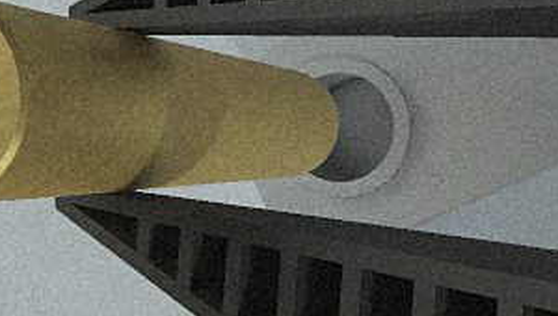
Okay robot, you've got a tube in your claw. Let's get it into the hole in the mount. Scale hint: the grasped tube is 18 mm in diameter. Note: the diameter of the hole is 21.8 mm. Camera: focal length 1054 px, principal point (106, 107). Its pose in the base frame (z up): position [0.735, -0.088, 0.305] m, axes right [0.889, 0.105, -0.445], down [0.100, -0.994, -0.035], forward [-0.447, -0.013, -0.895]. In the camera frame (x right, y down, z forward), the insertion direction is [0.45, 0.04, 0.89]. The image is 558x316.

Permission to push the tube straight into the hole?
Yes. It's lined up and straight, so push it straight in.

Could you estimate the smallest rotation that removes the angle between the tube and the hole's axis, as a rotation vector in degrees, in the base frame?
[0, 0, 0]

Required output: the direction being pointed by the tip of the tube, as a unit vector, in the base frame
[0.00, 0.00, -1.00]
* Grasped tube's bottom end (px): (285, 123)
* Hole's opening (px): (338, 127)
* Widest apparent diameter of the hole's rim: 110 px
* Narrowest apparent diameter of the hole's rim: 108 px
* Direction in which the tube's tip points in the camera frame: [0.45, 0.04, 0.89]

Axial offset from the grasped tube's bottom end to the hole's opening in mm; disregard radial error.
Unclear when looking along the axis: roughly 34 to 56 mm. A side view would settle it.
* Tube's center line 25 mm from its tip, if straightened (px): (235, 119)
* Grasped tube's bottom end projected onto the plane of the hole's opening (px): (340, 127)
